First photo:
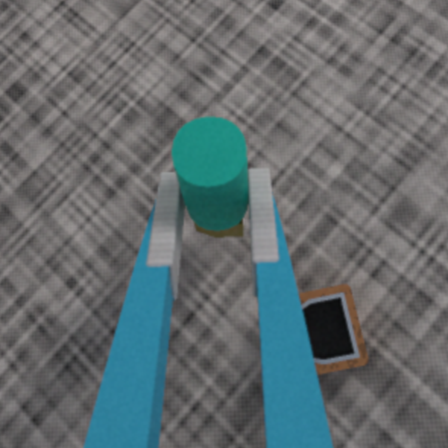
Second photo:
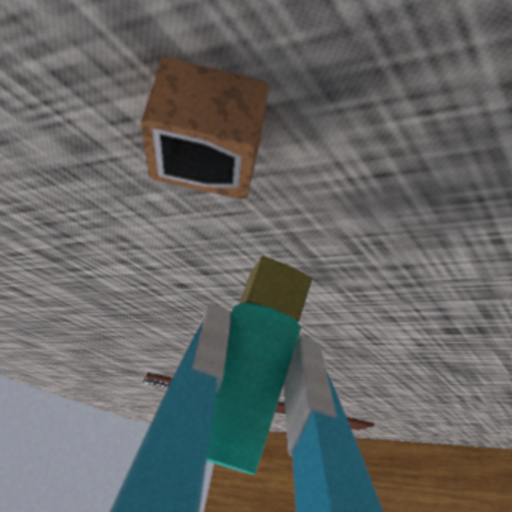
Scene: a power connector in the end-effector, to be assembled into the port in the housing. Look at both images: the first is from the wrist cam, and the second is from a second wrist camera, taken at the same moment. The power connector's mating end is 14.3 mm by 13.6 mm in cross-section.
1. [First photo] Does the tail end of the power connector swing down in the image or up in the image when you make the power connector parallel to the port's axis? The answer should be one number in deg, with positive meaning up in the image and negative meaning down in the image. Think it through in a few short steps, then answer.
Tip at x=219, y=213
30 mm back along its center line: x=213, y=177
If it were straight, that would be at x=200, y=185
The difference has a component of 8.4 px up in the image
At about 3.9 px/mm, that's 8.4 / 3.9 = 2.2 mm
Its tail end leans asin(2.2 / 30) = 4° that way, so its tip points down in the image
Answer: -4

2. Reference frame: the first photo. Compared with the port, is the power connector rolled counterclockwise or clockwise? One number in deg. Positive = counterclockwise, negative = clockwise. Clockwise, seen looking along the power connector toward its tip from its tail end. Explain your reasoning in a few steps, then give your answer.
Across its tip, its midline runs from x=196, y=214 to x=242, y=212
Matched to the port, that would run from x=196, y=217 to x=242, y=209
So it's rolled about 8° clockwise
Answer: -8

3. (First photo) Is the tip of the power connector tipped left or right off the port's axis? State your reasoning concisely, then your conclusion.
Tip at x=219, y=213
30 mm back along its center line: x=213, y=177
If it were straight, that would be at x=200, y=185
The difference has a component of 12.7 px right
At about 3.96 px/mm, that's 12.7 / 3.96 = 3.2 mm
Its tail end leans asin(3.2 / 30) = 6° that way, so its tip points left
Answer: Left

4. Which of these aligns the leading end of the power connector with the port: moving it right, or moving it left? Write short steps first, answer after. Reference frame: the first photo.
Tip at x=219, y=213, port at x=322, y=330
Gap along the axis ≈ 3.7 mm
Pushed straight in, it lands at x=221, y=216
Its miss has a component of 97.8 px left
Scale that way ≈ 3.51 px/mm
Offset = 97.8 / 3.51 = 27.9 mm
Answer: Right

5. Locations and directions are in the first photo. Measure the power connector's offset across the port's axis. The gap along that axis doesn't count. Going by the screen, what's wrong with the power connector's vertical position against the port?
It's high

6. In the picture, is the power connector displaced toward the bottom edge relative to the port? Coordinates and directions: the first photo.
No
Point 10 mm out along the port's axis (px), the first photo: x=321, y=327
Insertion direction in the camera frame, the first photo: [0.14, 0.37, 0.92]
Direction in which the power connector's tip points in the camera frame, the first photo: [0.03, 0.44, 0.90]
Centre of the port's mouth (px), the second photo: x=198, y=163
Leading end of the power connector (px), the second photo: x=281, y=273
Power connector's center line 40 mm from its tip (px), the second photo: x=229, y=431
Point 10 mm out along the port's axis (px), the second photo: x=185, y=208
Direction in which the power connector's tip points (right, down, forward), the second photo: [0.27, -0.89, 0.35]
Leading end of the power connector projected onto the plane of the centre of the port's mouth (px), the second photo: x=284, y=259
